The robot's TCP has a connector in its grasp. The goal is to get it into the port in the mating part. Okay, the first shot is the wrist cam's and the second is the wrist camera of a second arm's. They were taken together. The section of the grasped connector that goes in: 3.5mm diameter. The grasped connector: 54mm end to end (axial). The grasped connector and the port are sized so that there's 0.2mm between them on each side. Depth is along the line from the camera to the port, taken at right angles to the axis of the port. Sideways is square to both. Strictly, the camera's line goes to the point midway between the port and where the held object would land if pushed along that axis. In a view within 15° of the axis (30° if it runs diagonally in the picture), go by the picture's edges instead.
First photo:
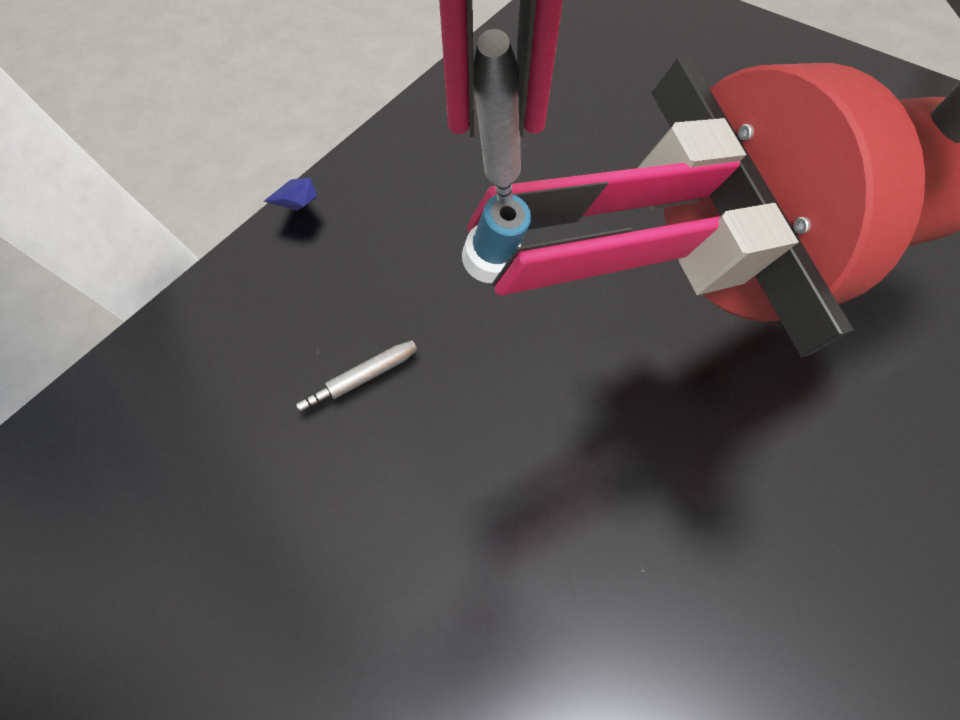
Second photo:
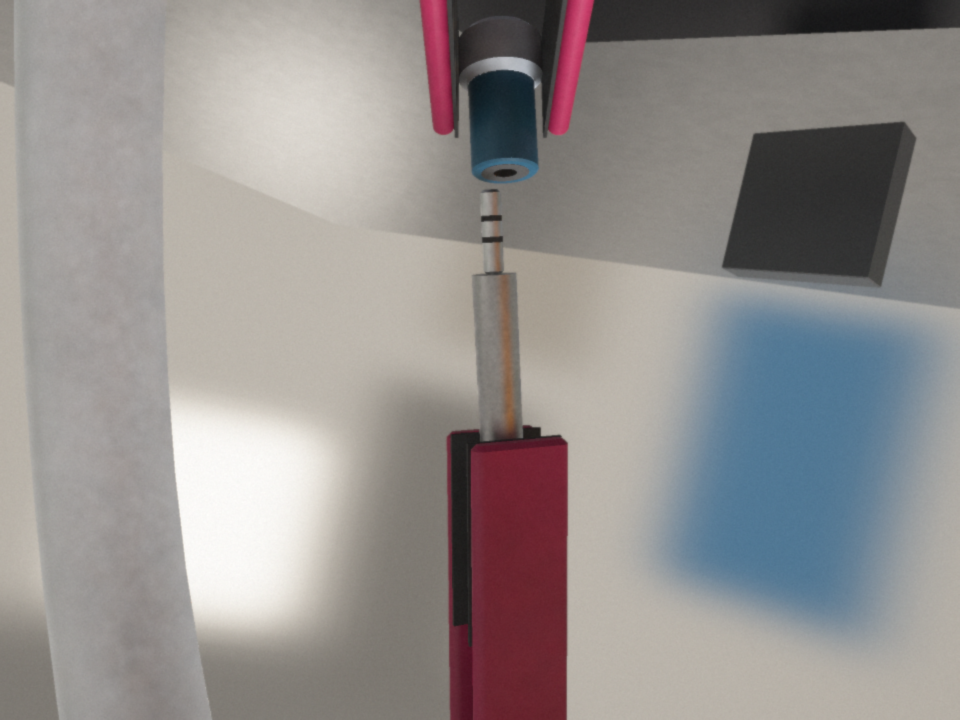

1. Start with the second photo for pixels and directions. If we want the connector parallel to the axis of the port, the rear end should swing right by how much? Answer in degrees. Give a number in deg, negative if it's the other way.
0
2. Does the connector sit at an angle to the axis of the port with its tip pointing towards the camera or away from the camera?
Towards
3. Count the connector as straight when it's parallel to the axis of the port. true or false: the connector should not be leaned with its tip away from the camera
false
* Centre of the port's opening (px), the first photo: (507, 213)
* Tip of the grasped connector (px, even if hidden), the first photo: (504, 198)
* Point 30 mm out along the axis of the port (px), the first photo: (542, 132)
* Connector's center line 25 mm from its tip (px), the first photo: (500, 140)
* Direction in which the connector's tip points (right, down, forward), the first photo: [0.07, 0.22, 0.97]
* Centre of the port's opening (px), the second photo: (505, 172)
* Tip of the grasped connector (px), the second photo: (490, 189)
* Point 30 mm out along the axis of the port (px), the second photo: (513, 351)
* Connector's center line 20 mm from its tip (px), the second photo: (495, 309)
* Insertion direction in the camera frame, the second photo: [-0.04, -0.99, 0.09]
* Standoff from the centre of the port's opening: 2.7 mm
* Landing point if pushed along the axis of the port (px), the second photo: (489, 174)
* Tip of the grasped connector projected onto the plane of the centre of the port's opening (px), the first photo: (502, 204)
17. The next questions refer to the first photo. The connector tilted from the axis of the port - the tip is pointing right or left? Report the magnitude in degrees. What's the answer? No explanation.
11° right
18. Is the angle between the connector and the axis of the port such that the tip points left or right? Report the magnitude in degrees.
11° right
